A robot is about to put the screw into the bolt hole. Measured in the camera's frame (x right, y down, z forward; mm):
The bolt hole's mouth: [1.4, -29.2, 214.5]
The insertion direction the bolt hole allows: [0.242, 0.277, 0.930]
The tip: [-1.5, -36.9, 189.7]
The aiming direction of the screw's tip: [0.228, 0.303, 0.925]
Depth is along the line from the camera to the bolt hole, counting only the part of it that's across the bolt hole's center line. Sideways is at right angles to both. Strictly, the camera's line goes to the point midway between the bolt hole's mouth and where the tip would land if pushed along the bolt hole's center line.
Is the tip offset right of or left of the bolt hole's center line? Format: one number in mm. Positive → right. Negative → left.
+3.2
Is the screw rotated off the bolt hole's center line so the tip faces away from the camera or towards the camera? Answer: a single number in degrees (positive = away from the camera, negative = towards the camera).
-1
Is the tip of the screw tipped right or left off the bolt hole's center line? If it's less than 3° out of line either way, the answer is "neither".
neither
